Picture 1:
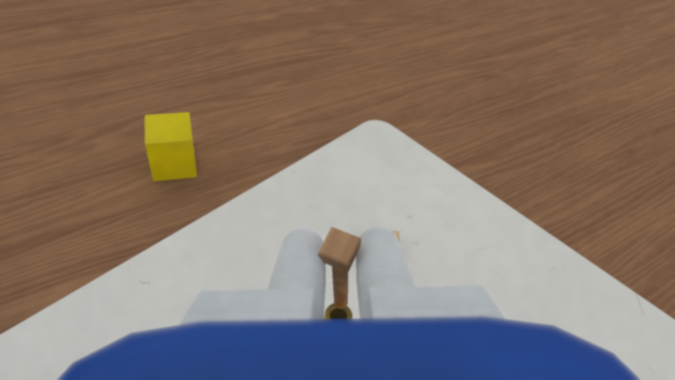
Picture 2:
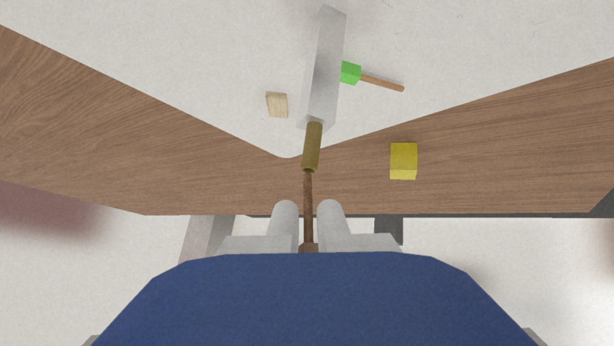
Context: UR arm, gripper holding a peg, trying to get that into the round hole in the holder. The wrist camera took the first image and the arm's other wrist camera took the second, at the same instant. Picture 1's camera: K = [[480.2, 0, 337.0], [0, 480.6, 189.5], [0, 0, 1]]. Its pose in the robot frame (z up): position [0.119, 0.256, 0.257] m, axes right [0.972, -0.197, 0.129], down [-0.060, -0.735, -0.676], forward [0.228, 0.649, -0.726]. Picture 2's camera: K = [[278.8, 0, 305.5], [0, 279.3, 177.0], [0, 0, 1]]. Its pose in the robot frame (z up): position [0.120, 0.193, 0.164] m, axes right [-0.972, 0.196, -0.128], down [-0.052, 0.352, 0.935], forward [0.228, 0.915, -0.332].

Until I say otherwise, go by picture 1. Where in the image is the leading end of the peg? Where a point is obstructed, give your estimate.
(340, 302)
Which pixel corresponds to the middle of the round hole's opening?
(338, 315)
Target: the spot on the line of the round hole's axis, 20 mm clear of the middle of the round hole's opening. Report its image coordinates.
(347, 283)
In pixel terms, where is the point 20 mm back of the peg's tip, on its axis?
(340, 281)
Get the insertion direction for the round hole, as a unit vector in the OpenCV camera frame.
[-0.13, 0.68, 0.73]
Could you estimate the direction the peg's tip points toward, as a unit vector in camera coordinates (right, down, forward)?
[0.01, 0.53, 0.85]
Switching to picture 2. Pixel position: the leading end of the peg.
(307, 174)
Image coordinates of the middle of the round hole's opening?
(308, 170)
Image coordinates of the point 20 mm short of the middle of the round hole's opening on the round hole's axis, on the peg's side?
(304, 206)
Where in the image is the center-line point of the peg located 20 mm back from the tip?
(308, 207)
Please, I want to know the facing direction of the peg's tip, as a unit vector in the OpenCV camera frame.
[-0.01, -0.86, 0.50]
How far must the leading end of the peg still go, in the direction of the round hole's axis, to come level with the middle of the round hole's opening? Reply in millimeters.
0.5 mm
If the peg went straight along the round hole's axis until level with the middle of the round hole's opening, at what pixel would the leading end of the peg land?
(307, 173)
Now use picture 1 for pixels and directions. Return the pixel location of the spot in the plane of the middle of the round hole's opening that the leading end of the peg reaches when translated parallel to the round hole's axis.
(340, 303)
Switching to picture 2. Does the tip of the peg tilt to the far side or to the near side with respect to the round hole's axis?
far side
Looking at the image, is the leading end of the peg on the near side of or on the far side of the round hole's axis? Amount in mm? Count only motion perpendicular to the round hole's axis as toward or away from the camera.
4.4 mm to the far side
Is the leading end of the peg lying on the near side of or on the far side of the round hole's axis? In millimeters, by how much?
4.4 mm to the far side
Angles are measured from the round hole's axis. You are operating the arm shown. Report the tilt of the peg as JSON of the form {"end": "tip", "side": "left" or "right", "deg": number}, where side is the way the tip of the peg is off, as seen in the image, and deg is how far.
{"end": "tip", "side": "left", "deg": 8}
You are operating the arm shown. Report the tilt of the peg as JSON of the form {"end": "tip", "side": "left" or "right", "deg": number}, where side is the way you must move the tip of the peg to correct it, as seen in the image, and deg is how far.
{"end": "tip", "side": "right", "deg": 8}
